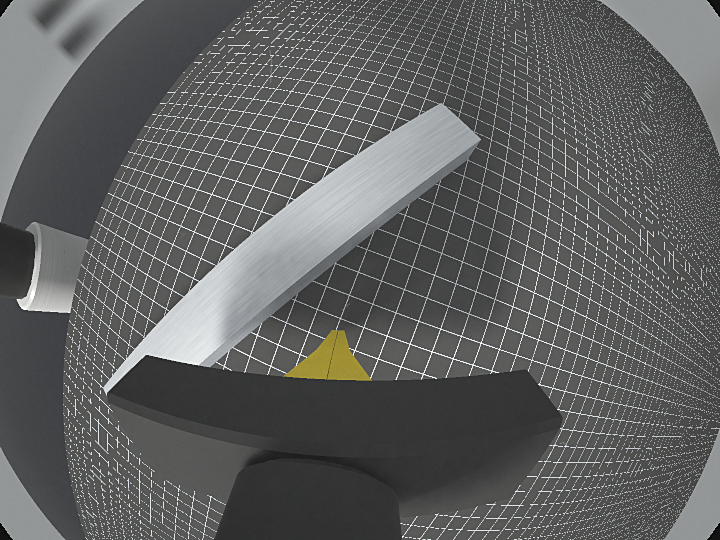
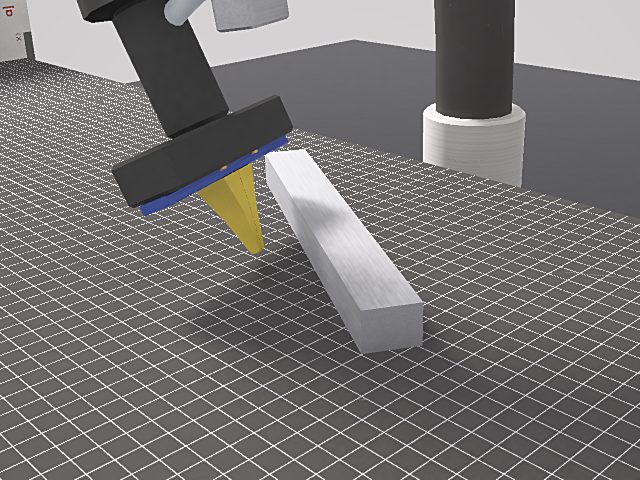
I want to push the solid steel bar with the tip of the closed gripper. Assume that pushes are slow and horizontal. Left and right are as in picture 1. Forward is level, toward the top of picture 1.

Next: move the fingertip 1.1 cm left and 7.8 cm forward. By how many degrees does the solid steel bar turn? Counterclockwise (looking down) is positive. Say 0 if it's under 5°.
16
